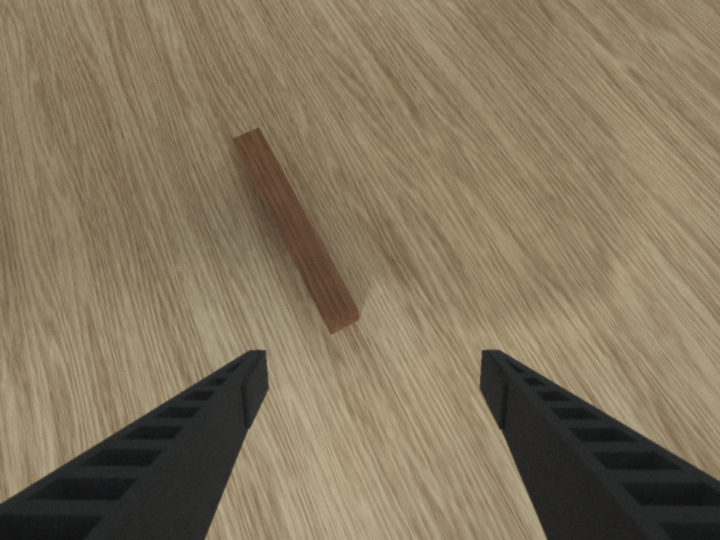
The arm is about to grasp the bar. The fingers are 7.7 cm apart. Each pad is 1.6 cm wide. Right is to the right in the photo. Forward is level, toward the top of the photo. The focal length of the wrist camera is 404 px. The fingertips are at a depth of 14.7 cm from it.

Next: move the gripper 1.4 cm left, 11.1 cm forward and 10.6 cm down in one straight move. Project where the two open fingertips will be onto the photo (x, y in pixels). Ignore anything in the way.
(298, 229) and (407, 228)

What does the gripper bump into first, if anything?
The bar
